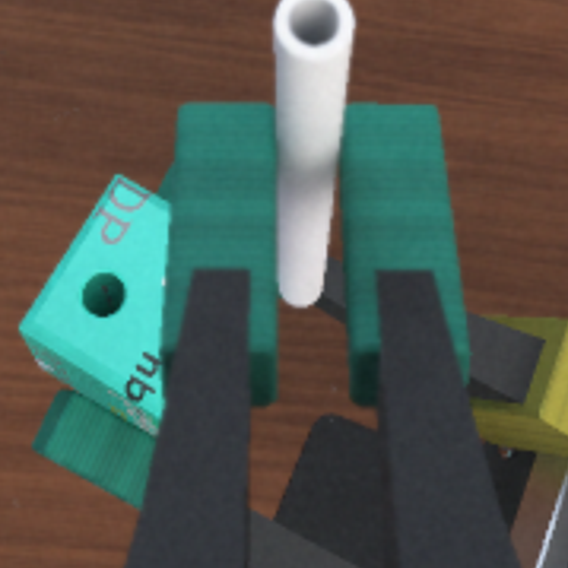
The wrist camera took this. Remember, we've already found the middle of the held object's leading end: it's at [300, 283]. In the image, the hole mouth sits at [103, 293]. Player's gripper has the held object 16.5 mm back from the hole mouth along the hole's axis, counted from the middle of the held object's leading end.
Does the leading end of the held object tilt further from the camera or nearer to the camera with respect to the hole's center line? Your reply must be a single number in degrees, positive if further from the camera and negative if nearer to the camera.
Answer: 5
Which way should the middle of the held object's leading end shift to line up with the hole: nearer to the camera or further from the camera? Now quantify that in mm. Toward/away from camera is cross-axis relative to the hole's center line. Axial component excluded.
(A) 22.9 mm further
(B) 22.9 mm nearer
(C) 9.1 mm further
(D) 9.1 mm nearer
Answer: C
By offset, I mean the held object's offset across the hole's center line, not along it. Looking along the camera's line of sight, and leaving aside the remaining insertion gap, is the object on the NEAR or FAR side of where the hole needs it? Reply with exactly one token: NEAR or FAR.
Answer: NEAR
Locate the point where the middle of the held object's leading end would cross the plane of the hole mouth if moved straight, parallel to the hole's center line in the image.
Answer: [299, 314]
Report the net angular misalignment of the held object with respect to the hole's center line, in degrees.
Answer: 5
